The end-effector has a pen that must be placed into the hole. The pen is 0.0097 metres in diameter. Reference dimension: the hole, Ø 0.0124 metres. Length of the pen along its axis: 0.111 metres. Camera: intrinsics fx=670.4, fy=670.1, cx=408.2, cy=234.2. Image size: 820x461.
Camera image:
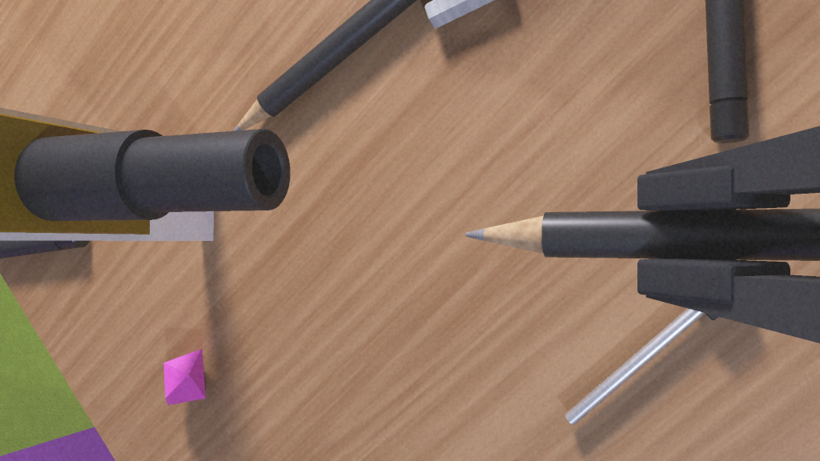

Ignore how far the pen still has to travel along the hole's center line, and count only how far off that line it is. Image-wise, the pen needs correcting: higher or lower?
Higher
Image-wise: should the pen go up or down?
Up
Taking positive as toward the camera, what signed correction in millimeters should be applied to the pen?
+6 mm
